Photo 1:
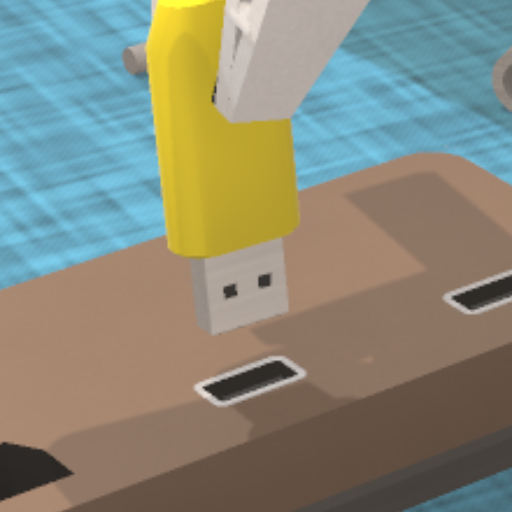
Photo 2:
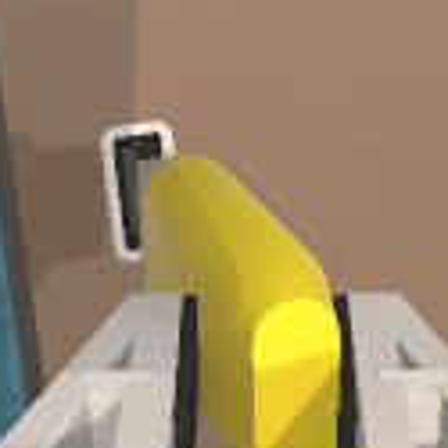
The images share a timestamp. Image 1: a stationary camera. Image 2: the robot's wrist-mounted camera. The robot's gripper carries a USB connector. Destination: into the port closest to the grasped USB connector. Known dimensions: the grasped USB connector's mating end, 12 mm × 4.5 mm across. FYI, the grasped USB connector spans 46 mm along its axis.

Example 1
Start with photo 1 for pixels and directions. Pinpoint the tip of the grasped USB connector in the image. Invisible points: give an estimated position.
(243, 319)
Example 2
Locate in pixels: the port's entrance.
(250, 380)
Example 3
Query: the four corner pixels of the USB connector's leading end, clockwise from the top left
(196, 326), (273, 302), (290, 312), (212, 337)
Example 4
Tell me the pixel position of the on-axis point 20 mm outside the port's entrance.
(245, 250)
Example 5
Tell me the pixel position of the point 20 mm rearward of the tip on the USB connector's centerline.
(229, 181)
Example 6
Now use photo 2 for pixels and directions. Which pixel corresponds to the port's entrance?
(143, 192)
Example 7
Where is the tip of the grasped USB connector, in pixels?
(161, 215)
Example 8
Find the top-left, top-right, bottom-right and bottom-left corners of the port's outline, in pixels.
(111, 138), (160, 131), (174, 244), (125, 252)
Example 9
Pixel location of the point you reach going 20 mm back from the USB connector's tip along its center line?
(210, 278)
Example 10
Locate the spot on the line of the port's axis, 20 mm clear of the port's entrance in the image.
(166, 252)
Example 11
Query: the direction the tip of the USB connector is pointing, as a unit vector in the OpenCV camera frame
[-0.28, -0.26, 0.93]
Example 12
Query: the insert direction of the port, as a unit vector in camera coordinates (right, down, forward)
[-0.18, -0.27, 0.94]
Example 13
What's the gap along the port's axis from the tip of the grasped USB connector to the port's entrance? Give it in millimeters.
9.3 mm
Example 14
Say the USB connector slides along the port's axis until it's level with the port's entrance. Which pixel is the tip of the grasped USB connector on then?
(150, 189)
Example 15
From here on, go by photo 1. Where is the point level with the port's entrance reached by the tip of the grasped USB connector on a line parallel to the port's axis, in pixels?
(245, 379)
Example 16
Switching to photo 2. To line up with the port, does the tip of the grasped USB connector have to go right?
No
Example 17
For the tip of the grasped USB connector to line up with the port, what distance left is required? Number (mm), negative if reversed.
0.8
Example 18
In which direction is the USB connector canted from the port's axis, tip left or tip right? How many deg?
5° left
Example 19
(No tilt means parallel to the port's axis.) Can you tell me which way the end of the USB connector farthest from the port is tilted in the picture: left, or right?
Right
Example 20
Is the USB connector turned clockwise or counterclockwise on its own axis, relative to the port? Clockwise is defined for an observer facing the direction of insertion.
Clockwise
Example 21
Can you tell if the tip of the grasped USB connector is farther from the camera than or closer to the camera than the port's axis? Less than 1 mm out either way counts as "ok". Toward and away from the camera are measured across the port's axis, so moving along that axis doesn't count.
ok
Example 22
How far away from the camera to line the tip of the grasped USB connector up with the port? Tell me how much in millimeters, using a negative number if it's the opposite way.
0.0
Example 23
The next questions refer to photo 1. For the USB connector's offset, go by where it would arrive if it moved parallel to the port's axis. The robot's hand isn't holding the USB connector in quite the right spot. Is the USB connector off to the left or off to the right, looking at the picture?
It's off to the left.
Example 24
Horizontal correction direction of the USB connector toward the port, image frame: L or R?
R
